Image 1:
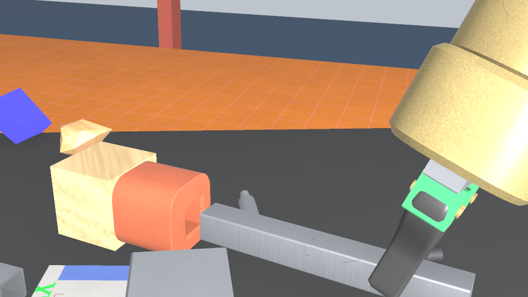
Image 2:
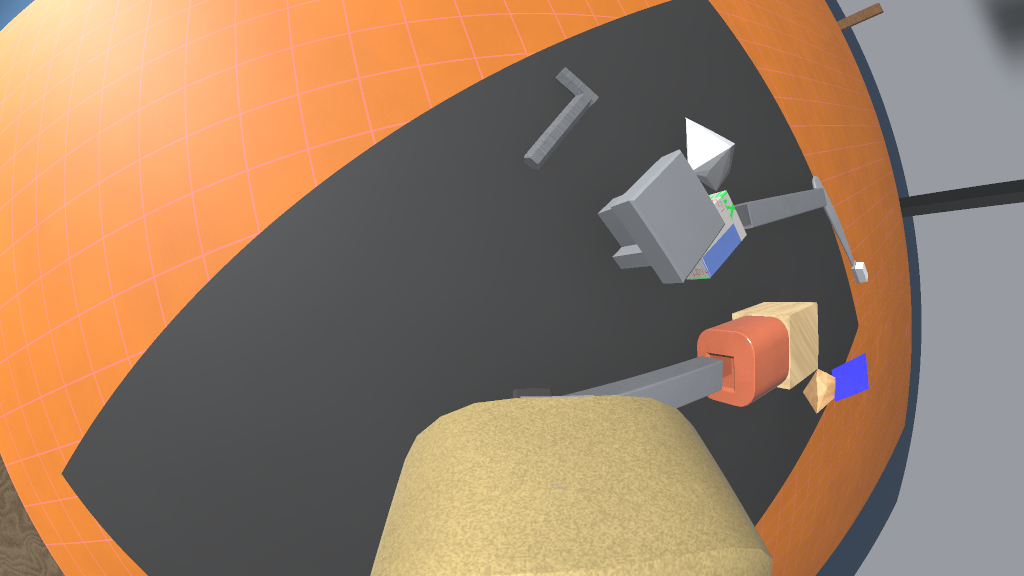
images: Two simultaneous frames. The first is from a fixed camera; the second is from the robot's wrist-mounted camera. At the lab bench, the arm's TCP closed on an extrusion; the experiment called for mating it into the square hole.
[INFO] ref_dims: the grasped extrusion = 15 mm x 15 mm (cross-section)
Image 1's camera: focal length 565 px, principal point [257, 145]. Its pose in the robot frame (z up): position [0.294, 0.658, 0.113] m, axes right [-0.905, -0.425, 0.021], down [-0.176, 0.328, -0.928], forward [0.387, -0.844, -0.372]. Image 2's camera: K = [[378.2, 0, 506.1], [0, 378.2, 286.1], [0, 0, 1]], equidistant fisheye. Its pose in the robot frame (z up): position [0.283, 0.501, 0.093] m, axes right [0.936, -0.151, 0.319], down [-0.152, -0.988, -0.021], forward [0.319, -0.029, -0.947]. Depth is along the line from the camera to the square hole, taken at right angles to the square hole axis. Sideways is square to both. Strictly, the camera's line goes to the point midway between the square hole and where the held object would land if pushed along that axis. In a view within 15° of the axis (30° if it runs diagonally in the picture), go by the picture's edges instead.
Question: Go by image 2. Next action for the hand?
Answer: Swing the extrusion's tail end 2° toward the bottom of the picture, pivoting on its tip. Shift the extrusion 2 mm toward the bottom of the picture and 3 mm away from the viewer. Then guide it straight in.
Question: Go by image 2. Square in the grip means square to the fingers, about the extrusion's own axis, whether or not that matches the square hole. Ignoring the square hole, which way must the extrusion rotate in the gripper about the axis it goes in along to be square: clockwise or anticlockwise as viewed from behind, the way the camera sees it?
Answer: clockwise
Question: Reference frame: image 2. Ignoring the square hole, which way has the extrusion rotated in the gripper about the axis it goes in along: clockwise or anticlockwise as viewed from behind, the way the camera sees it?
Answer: anticlockwise
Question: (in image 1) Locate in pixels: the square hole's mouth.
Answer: [194, 217]
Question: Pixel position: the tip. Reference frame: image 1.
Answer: [208, 220]
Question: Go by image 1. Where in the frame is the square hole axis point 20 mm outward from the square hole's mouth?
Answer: [229, 226]
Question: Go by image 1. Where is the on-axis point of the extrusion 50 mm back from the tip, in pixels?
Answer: [298, 247]
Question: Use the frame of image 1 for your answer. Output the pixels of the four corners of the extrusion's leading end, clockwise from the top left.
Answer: [200, 213], [216, 201], [216, 227], [200, 240]
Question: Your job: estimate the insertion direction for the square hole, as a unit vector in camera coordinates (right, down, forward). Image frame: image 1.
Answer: [-0.91, -0.18, 0.39]
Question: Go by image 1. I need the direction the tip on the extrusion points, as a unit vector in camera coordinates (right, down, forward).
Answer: [-0.88, -0.19, 0.43]
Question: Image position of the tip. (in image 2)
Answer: [711, 372]
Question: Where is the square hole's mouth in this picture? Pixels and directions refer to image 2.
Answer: [720, 372]
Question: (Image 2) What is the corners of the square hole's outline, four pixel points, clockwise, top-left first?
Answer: [708, 355], [731, 359], [732, 389], [709, 384]
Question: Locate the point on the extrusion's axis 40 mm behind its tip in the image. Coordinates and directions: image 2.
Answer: [650, 394]
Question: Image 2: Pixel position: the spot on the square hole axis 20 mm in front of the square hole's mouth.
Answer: [694, 384]
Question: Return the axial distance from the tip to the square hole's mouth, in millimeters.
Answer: 10 mm
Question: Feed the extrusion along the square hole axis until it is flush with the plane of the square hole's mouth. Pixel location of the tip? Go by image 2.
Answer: [723, 367]
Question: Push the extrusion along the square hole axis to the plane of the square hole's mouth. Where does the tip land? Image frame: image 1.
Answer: [191, 216]
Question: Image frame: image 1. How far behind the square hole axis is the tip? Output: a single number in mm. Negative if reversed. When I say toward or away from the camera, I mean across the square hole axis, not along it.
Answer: -4
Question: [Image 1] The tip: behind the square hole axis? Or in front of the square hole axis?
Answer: in front
